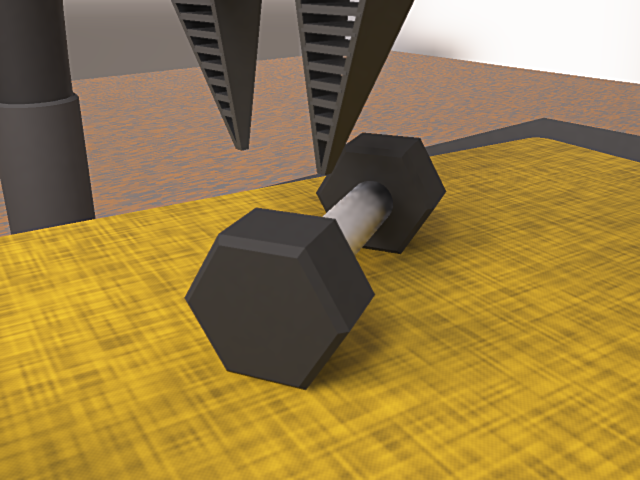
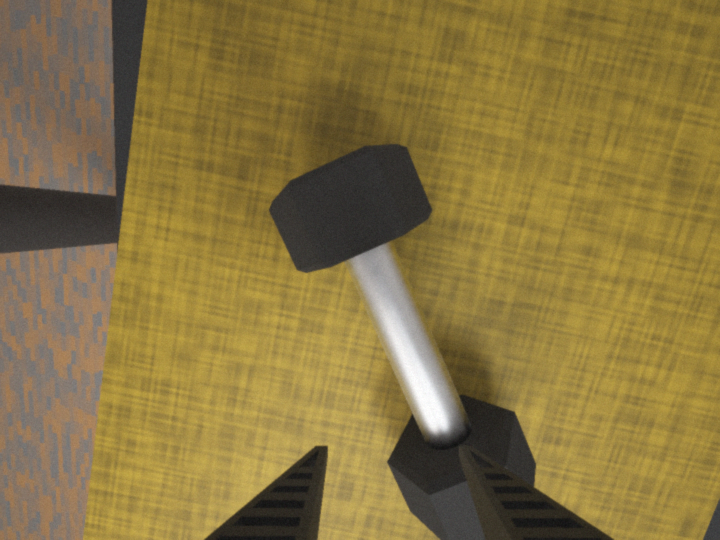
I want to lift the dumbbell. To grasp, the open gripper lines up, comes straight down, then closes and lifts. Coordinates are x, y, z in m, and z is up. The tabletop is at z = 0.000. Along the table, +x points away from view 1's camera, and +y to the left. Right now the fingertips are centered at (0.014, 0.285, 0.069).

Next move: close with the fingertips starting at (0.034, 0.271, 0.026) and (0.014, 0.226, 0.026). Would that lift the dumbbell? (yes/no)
yes

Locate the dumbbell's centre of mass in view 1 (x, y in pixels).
(340, 234)
